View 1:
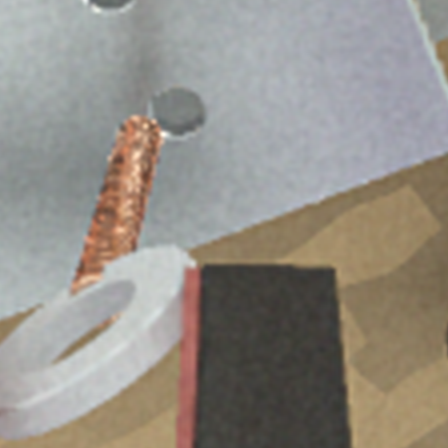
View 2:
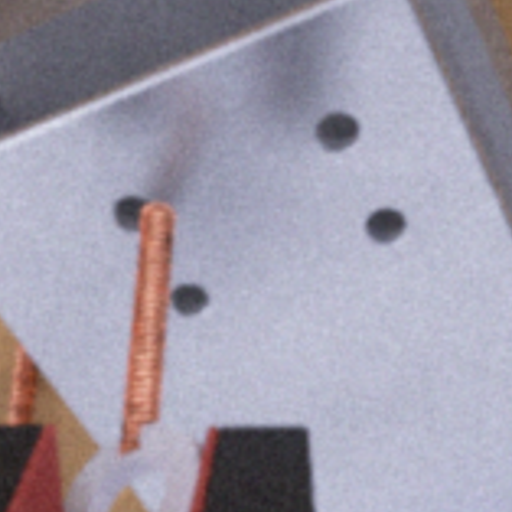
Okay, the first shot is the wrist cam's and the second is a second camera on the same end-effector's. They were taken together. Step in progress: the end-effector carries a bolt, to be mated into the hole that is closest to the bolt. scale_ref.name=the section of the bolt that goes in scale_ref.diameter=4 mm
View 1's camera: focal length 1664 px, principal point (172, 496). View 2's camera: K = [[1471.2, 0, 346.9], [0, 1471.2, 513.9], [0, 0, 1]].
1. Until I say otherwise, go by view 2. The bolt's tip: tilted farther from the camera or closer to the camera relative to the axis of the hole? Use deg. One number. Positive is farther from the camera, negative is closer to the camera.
-10
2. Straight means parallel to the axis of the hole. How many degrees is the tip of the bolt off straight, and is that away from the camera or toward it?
10°, toward the camera
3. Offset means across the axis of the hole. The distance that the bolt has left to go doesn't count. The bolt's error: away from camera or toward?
Toward the camera.
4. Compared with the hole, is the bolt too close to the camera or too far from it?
Too close
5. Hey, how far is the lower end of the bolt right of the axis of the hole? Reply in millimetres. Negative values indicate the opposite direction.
2.7
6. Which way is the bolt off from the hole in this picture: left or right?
right
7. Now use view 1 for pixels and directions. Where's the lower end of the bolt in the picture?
(140, 135)
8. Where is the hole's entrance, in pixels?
(177, 113)
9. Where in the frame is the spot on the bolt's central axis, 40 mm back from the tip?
(86, 336)
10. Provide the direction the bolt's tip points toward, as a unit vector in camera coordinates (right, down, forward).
[0.08, -0.52, 0.85]
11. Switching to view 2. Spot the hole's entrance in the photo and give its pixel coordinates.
(133, 214)
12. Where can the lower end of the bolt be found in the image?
(159, 214)
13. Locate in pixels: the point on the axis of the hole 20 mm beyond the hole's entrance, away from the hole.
(110, 320)
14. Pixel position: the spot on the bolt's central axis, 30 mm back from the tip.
(140, 423)
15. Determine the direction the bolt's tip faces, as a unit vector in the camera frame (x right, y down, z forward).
[-0.01, -0.82, 0.57]
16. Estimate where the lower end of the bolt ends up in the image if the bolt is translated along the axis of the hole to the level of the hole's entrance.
(160, 205)
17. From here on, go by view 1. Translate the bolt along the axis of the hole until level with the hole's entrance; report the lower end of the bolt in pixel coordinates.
(141, 125)
